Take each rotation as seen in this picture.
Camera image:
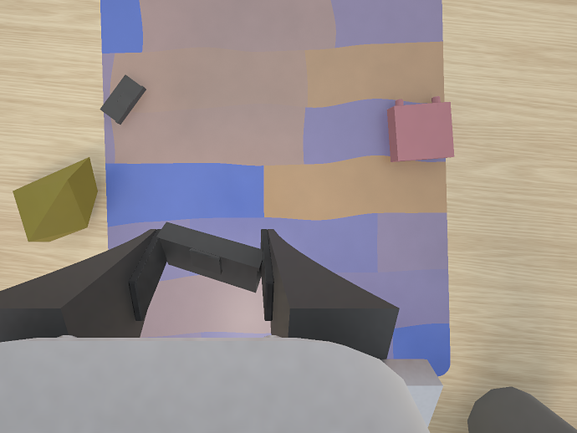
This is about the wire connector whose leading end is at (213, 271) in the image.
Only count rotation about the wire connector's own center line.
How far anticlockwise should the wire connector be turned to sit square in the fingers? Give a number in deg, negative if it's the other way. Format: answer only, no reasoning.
19
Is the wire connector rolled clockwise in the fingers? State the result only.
Yes
